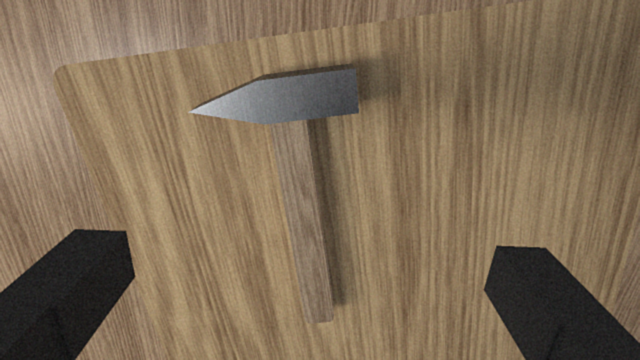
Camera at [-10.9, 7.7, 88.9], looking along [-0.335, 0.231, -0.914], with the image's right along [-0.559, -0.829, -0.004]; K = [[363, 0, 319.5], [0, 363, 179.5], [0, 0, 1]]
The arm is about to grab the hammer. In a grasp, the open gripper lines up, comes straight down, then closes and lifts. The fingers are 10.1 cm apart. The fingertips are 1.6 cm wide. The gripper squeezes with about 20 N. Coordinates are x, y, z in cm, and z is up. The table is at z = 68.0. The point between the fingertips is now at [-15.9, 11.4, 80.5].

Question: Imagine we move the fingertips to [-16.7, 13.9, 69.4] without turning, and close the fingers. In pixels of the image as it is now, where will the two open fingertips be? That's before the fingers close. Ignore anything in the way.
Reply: [202, 170] and [374, 177]

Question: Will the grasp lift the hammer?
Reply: Yes.
